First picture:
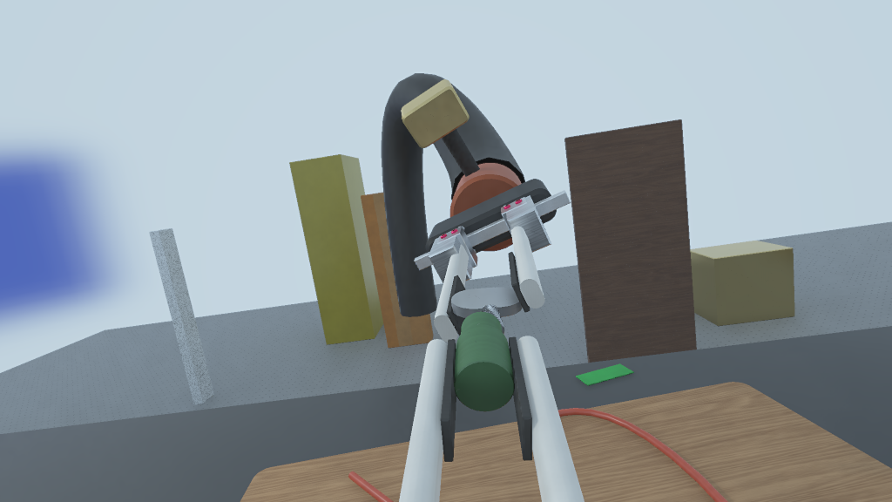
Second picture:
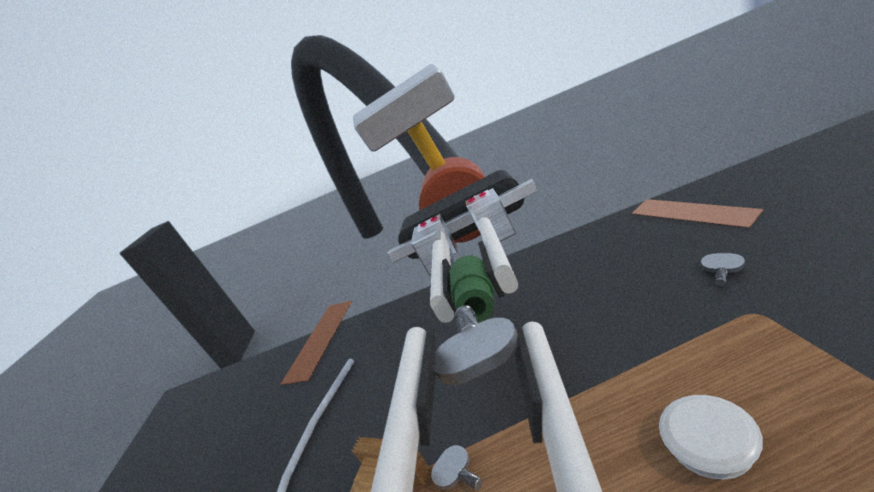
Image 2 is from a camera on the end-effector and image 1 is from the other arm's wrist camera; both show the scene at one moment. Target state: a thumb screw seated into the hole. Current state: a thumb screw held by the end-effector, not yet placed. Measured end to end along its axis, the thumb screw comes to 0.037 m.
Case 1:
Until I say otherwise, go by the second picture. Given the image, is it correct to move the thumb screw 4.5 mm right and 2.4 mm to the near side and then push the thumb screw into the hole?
Not yet. Tilt the thumb screw's back end 4 degrees left, pivoting on its tip. Then make that move, and push it straight in.
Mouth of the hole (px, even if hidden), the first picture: x=481, y=330
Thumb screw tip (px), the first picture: x=494, y=331
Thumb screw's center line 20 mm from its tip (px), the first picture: x=488, y=308
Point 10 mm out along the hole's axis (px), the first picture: x=480, y=317
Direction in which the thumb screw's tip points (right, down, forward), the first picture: [0.02, 0.29, -0.96]
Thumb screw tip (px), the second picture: x=464, y=314
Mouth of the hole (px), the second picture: x=474, y=306
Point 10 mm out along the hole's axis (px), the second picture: x=477, y=319
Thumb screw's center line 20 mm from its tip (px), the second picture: x=472, y=340
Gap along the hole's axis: 0.4 mm
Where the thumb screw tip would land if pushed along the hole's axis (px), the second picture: x=464, y=313
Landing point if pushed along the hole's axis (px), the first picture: x=494, y=331
